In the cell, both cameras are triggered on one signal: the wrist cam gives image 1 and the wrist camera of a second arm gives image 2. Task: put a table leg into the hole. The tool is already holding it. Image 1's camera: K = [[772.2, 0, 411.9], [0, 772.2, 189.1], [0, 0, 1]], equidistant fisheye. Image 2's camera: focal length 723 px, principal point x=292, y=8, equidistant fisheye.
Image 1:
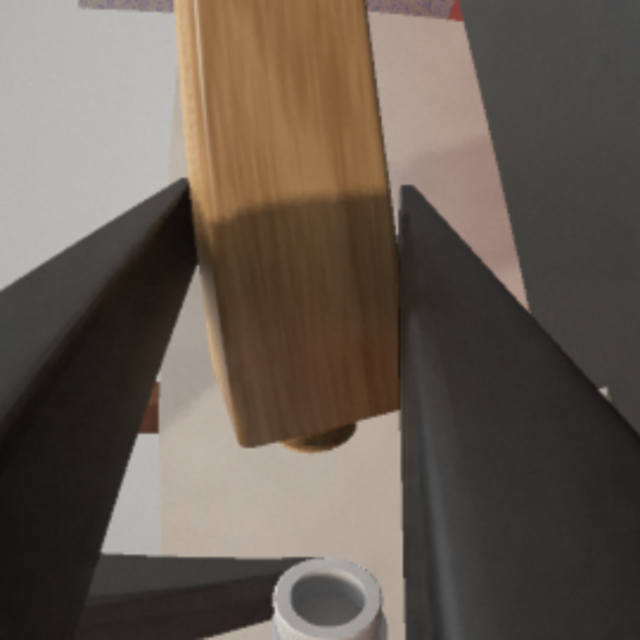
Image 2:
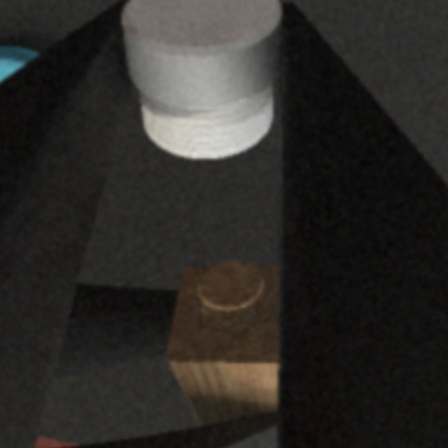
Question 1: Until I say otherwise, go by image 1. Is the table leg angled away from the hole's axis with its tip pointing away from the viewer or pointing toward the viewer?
Toward
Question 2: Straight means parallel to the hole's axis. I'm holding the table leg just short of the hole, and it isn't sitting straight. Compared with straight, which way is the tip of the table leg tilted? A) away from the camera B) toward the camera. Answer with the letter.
B
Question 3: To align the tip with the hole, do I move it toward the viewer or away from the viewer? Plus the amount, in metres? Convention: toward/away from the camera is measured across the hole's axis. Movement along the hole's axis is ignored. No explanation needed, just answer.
Toward, 0.0019 m
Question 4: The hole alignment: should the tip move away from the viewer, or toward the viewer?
Toward
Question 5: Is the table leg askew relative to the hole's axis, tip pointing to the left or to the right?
Right
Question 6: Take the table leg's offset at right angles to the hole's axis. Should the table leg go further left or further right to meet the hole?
right
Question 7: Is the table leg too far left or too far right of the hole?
left
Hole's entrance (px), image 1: x=327, y=596
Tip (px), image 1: x=315, y=428
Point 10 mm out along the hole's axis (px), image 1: x=326, y=570
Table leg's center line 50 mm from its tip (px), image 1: x=280, y=167
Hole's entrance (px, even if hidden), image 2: x=208, y=116
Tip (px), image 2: x=230, y=283
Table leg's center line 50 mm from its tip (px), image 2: x=256, y=398
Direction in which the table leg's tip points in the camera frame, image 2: [-0.09, -0.89, -0.44]
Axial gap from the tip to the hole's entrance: 0.0497 m
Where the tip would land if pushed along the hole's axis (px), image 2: x=219, y=119
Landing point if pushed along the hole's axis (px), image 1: x=321, y=590
